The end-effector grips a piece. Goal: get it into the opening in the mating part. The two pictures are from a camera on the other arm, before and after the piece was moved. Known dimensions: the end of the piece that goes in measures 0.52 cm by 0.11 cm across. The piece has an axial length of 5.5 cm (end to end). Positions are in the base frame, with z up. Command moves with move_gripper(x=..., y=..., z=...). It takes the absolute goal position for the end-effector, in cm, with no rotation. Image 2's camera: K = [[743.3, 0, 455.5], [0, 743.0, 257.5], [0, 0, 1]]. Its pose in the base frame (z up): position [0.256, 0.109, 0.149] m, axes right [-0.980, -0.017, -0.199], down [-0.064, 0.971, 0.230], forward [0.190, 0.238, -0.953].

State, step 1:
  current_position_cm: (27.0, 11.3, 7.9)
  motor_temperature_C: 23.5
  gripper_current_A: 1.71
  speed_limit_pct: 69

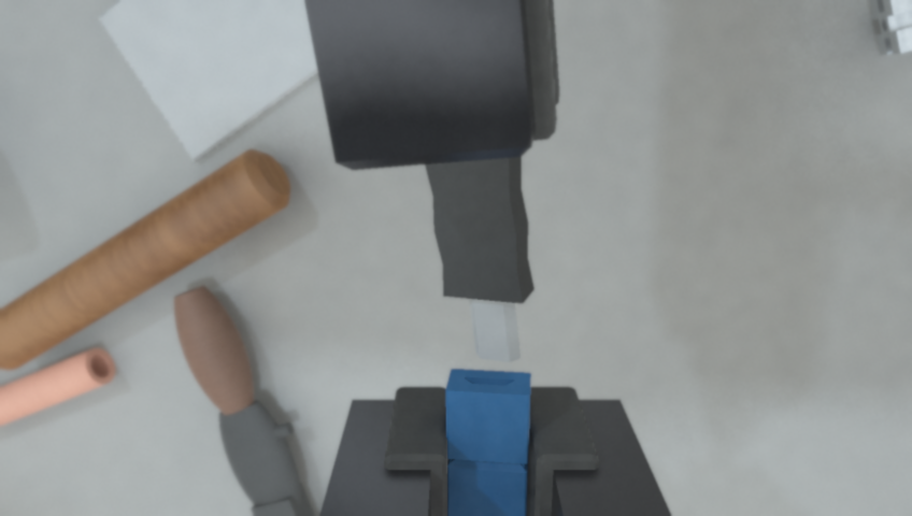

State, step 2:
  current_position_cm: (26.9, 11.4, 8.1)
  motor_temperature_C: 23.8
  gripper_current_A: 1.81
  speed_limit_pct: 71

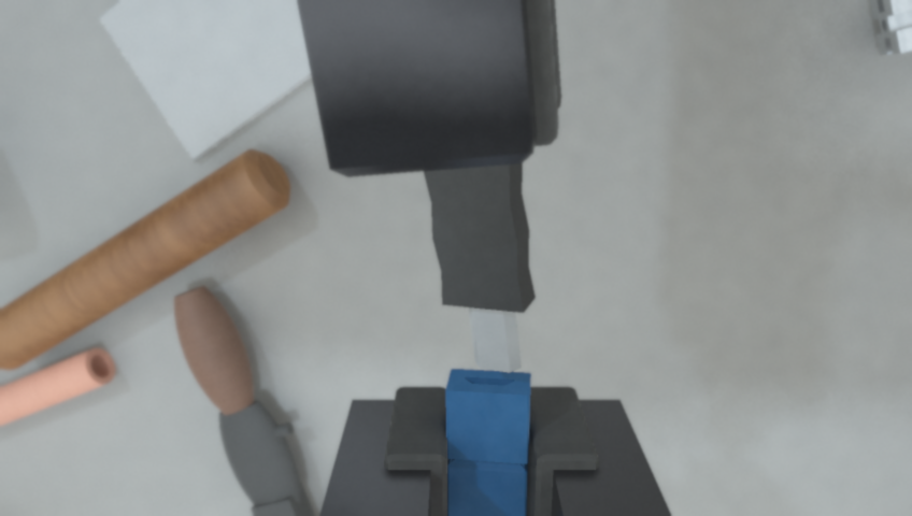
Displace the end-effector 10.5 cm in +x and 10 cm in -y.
move_gripper(x=37.4, y=1.4, z=8.1)
